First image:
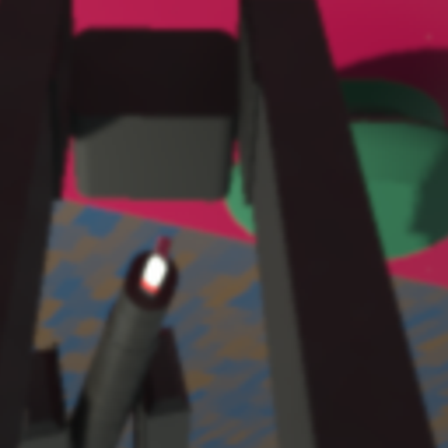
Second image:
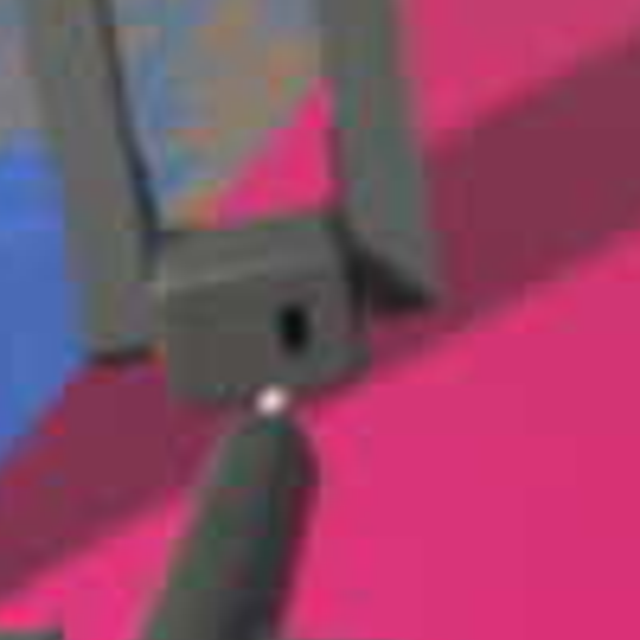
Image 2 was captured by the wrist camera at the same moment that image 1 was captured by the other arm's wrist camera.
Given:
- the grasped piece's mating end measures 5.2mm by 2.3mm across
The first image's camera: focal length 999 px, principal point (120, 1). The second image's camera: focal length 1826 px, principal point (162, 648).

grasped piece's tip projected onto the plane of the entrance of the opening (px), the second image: (275, 332)
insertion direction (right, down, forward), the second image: [0.02, -0.49, 0.87]
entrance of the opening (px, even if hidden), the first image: (180, 158)
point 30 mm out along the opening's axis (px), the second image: (311, 463)
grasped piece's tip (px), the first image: (163, 247)
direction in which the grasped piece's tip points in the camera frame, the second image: [0.19, -0.52, 0.83]

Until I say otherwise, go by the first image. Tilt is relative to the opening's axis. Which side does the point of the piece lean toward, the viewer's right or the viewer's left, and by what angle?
The viewer's right, 10°

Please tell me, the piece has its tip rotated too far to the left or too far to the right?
Too far to the right.
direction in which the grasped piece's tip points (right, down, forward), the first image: [0.17, -0.69, -0.70]
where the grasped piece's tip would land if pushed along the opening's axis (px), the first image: (166, 159)

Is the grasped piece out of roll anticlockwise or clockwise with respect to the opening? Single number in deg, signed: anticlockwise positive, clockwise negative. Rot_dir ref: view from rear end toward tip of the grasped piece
17
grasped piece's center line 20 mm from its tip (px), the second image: (247, 527)
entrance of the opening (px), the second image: (293, 330)
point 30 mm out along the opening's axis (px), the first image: (174, 286)
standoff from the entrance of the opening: 19.7 mm
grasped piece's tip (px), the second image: (285, 414)

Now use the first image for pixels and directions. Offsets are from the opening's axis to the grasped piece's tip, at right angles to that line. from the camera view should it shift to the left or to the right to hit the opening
to the right
